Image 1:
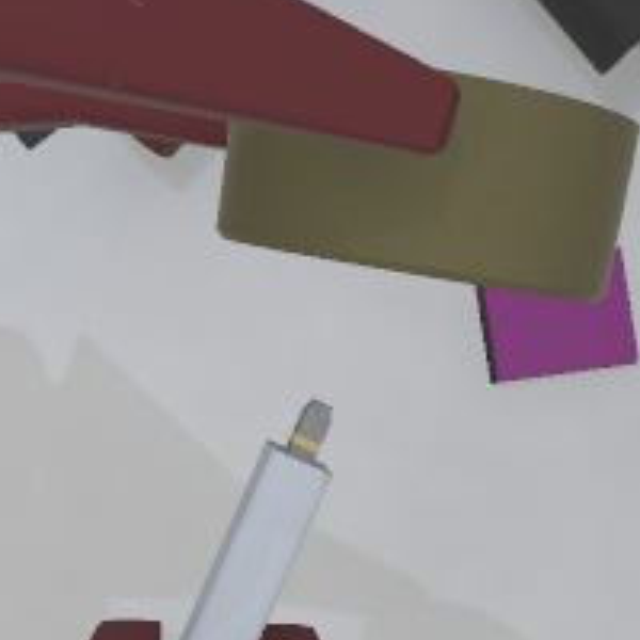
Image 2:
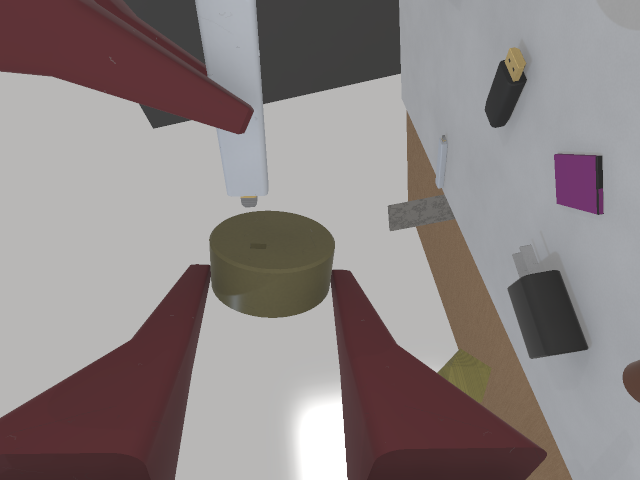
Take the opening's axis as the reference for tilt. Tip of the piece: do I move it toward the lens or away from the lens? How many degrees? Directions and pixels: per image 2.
Toward the lens, 15°
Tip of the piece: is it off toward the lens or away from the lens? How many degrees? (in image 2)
Away from the lens, 15°
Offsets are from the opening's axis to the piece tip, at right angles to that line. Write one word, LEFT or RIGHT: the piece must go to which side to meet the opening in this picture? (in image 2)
RIGHT
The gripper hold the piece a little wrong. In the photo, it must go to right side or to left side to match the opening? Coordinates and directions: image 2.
Right side
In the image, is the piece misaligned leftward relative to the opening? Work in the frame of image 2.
Yes
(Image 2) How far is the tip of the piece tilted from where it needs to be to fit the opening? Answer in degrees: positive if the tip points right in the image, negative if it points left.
+5°
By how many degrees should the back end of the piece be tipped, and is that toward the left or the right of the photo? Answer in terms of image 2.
5°, toward the right.
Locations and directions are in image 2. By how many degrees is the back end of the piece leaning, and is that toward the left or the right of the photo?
5°, toward the left.
